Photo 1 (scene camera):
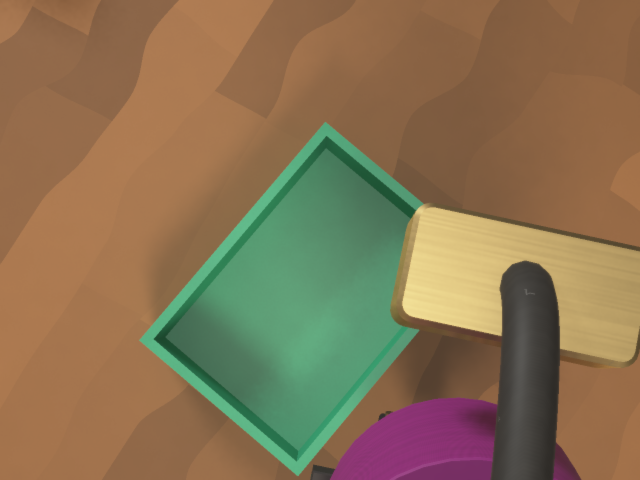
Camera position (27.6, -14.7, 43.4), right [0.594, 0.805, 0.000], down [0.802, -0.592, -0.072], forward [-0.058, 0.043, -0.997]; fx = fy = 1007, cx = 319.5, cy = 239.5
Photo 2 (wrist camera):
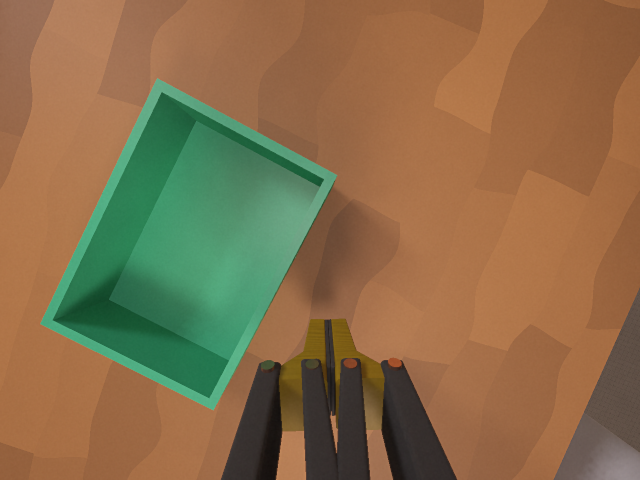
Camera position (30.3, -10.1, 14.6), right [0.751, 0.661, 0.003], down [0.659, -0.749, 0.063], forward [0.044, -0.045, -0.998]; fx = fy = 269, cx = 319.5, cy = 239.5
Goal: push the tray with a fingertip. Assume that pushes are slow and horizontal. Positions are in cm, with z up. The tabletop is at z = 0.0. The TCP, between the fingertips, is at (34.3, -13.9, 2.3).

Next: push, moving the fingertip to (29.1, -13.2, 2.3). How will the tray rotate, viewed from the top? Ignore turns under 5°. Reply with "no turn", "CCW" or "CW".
CCW

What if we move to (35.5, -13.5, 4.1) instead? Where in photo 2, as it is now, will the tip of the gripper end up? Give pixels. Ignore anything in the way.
(360, 372)

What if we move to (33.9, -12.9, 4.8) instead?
(340, 343)
